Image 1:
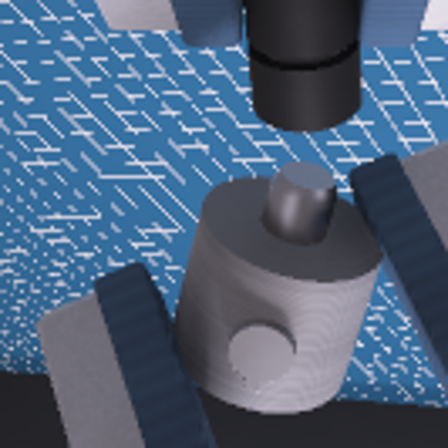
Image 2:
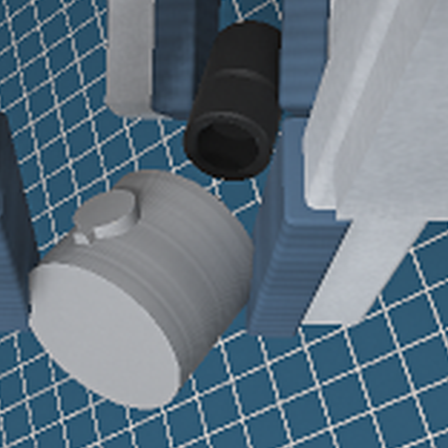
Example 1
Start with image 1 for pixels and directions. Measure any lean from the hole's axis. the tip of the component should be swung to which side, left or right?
left
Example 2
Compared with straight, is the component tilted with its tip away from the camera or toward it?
It's tilted with its tip away from the camera.
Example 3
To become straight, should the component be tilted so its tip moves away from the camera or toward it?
It should be tilted so its tip moves toward the camera.
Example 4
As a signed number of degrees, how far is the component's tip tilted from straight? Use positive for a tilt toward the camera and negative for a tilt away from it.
-6.5°
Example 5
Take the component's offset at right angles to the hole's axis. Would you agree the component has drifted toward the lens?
No
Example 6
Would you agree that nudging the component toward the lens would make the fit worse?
No
